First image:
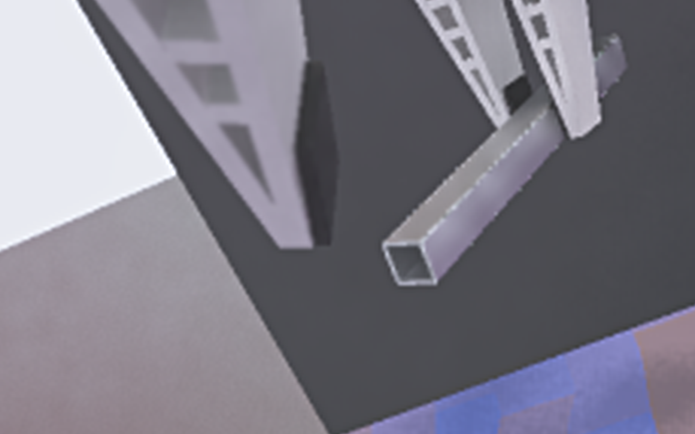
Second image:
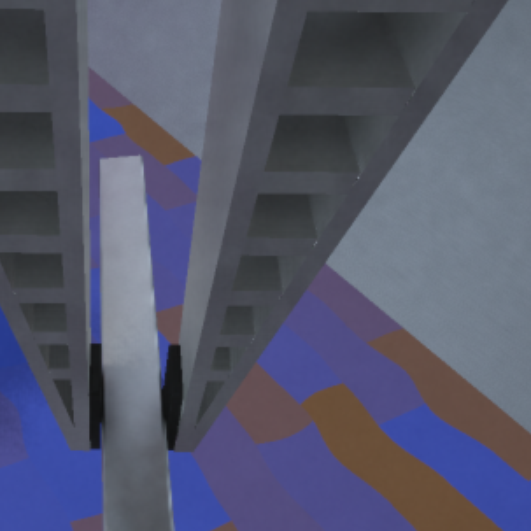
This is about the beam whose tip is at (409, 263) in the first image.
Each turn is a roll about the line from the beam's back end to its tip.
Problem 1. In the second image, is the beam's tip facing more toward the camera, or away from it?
Away

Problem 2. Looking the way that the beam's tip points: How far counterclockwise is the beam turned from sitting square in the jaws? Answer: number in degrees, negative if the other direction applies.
5.2

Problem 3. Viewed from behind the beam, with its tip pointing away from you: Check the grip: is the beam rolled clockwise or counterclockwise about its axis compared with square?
Counterclockwise

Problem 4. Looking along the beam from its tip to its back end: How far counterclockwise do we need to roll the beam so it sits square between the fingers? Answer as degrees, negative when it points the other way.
5.2
